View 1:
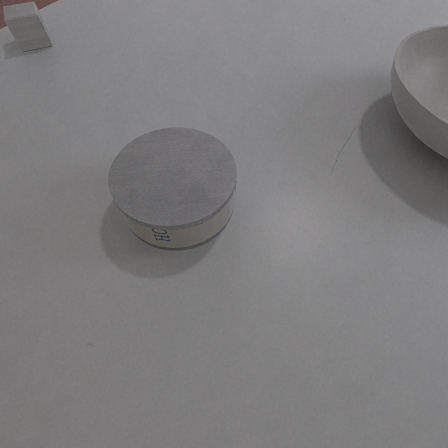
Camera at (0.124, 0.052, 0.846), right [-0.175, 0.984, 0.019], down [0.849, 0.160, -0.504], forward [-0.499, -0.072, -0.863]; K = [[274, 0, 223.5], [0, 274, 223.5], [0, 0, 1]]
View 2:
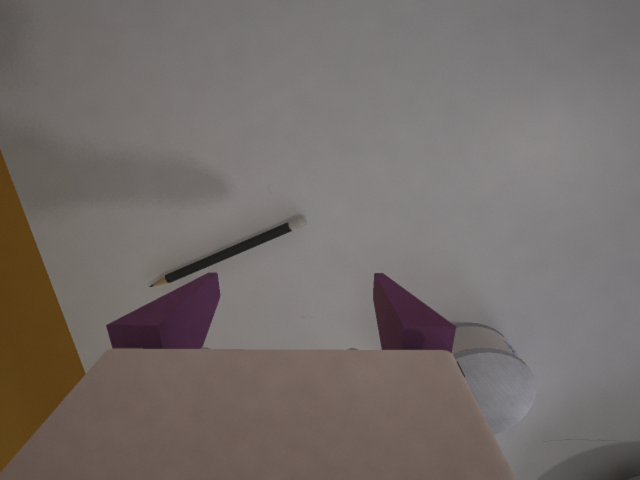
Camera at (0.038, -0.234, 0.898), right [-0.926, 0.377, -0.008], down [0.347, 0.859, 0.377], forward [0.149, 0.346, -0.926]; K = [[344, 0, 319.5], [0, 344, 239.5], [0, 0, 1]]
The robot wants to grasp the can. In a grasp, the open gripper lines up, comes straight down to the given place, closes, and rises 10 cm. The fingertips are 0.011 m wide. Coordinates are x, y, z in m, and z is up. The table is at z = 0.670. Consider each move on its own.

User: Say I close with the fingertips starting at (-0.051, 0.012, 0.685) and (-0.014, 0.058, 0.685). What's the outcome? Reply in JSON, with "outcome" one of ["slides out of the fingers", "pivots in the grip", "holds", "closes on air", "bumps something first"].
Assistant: {"outcome": "closes on air"}

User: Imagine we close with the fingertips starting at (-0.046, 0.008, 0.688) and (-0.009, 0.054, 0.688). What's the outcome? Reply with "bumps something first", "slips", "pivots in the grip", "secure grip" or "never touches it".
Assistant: slips
